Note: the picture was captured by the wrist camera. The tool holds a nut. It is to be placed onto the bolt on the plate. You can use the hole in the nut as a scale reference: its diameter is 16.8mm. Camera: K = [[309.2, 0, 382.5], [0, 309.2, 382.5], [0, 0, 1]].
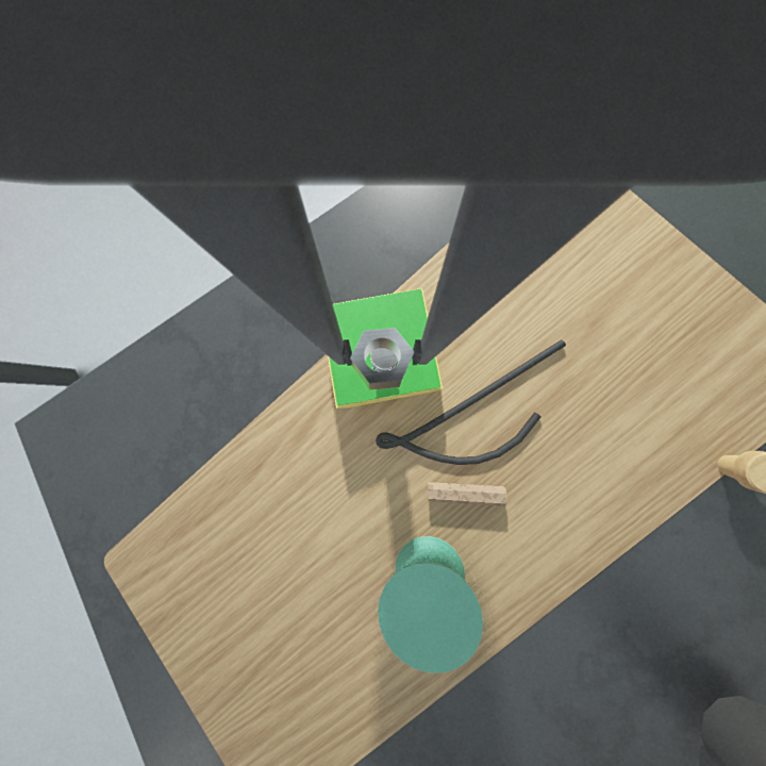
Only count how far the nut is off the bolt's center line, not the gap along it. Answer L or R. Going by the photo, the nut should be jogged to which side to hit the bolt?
R

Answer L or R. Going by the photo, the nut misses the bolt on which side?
L

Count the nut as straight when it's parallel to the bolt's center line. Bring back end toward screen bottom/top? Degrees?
Toward screen bottom, 8.5°

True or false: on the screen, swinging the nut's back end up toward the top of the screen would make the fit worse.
True

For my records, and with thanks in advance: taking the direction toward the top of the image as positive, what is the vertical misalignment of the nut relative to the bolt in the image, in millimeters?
-7.3 mm

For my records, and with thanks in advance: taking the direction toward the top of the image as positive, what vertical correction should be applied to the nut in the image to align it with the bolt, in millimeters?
+7.3 mm
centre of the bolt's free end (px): [384, 355]
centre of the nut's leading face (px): [381, 363]
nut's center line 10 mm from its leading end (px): [382, 357]
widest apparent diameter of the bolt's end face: 26 px
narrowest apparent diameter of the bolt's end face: 25 px
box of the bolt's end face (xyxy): [371, 343, 397, 368]
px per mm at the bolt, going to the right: 1.8
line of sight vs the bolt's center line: 10.8 degrees
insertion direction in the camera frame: [0.01, 0.10, 0.99]
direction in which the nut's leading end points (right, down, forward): [-0.02, 0.25, 0.97]

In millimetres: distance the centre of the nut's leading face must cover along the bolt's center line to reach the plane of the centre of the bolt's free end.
Hard to tell from nearly end-on: roughly 2 to 20 mm. A side view would settle it.
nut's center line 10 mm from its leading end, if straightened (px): [381, 360]
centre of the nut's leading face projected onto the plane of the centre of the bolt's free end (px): [382, 368]
